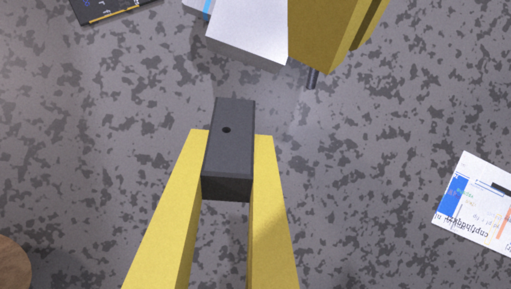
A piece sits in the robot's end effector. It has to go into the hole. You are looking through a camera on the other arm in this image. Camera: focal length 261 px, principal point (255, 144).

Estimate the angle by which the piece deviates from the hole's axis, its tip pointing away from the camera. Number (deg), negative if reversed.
7

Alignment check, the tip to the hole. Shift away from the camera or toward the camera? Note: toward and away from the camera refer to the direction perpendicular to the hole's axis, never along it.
away

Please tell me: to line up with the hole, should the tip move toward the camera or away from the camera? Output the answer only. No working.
away

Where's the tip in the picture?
(310, 87)

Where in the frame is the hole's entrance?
(226, 129)

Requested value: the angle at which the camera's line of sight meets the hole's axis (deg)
46°

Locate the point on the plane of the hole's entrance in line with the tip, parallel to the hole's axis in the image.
(293, 142)

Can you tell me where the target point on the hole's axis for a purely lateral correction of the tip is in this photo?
(228, 72)
